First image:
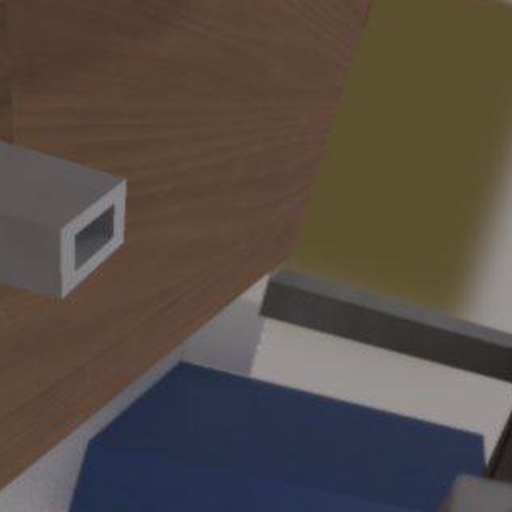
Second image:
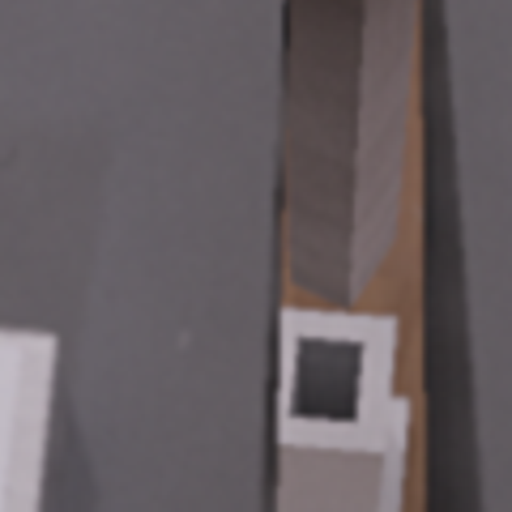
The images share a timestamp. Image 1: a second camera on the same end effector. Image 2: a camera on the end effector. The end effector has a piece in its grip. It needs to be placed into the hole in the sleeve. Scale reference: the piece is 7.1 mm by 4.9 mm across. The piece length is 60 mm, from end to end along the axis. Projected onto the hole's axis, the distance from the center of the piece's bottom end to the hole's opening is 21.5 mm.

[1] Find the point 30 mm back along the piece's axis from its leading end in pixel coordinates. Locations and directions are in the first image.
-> (484, 350)
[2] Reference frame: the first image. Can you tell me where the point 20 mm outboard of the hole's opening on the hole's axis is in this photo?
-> (260, 282)
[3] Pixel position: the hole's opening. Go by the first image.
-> (95, 236)
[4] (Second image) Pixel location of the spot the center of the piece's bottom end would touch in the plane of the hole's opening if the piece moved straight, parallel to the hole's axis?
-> (337, 379)
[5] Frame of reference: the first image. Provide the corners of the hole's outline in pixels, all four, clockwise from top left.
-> (74, 235), (114, 203), (113, 237), (74, 271)
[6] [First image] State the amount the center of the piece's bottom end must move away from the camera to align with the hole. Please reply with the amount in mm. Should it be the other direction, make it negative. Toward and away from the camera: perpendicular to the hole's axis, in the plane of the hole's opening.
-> -0.7
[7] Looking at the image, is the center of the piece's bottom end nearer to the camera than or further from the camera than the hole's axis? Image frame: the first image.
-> further
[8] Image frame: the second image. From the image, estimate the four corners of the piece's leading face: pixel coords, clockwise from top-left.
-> (337, 210), (395, 238), (348, 311), (289, 282)
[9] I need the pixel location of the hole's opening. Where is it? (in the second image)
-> (326, 379)
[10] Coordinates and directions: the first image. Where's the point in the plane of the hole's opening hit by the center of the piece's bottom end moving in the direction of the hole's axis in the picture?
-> (95, 241)
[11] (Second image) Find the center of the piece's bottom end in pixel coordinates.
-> (342, 260)
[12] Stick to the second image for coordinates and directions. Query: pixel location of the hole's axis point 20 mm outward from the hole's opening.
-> (330, 270)
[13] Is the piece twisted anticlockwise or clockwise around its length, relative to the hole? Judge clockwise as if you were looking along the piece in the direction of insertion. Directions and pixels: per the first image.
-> clockwise
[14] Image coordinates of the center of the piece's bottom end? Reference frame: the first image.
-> (271, 290)
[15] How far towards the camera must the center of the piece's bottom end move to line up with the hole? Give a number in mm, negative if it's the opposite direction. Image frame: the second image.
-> 0.0
